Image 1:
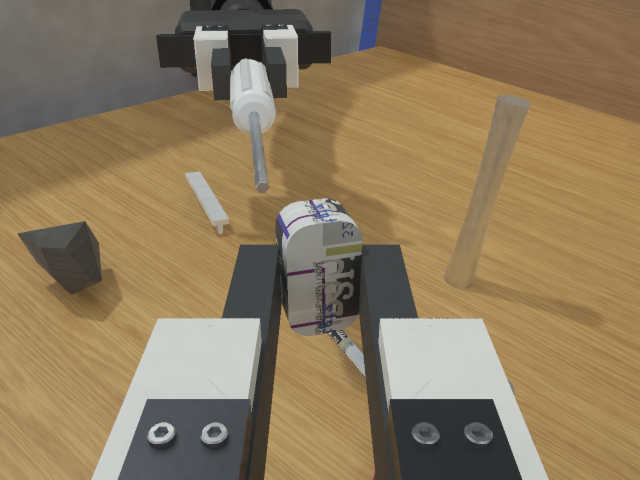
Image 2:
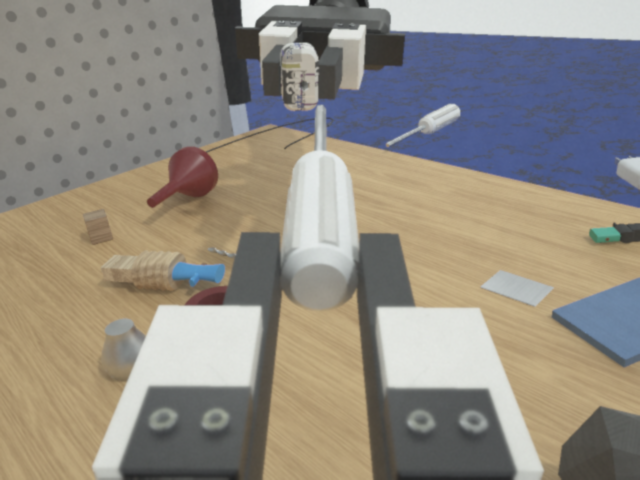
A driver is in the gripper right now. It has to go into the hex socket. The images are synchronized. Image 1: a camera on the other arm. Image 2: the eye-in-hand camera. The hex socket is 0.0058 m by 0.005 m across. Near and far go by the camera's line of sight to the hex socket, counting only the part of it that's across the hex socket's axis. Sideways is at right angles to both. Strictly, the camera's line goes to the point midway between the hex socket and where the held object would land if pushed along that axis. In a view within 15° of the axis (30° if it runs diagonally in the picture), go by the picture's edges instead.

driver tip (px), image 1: (262, 187)
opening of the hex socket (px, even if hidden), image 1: (304, 259)
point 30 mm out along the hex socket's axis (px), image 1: (282, 215)
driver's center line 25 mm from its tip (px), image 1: (259, 160)
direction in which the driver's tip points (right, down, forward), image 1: [0.14, 0.51, -0.85]
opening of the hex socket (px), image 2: (303, 85)
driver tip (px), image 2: (320, 109)
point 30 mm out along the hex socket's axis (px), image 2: (309, 103)
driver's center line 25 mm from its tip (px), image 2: (320, 126)
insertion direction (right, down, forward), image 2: [-0.13, -0.53, 0.84]
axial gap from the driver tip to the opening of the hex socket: 48 mm
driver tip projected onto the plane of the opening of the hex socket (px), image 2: (309, 80)
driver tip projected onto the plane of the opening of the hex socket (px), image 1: (292, 253)
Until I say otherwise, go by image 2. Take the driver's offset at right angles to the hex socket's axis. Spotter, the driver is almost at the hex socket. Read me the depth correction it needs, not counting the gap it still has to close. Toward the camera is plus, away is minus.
-1 mm
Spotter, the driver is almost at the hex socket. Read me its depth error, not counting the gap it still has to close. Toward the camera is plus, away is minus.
+1 mm
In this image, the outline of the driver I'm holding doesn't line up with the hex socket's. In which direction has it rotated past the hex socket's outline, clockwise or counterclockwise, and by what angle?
Clockwise, 22°.
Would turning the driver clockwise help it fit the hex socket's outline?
No.
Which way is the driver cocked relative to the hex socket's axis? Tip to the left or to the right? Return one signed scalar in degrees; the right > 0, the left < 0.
+6
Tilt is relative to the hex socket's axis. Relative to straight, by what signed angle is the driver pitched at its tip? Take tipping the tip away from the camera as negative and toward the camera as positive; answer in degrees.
-4°
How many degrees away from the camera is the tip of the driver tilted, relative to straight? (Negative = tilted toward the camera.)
4°
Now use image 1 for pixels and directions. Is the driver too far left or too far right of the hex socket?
left
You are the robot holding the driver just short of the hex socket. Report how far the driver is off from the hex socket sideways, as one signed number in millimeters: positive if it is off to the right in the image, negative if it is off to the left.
-2 mm
